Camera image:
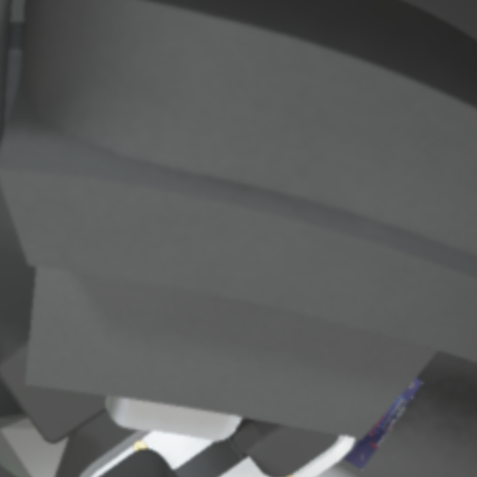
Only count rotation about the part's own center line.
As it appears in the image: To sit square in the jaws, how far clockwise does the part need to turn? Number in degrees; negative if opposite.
-6

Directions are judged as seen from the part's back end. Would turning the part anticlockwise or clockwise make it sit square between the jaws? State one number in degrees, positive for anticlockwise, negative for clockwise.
6
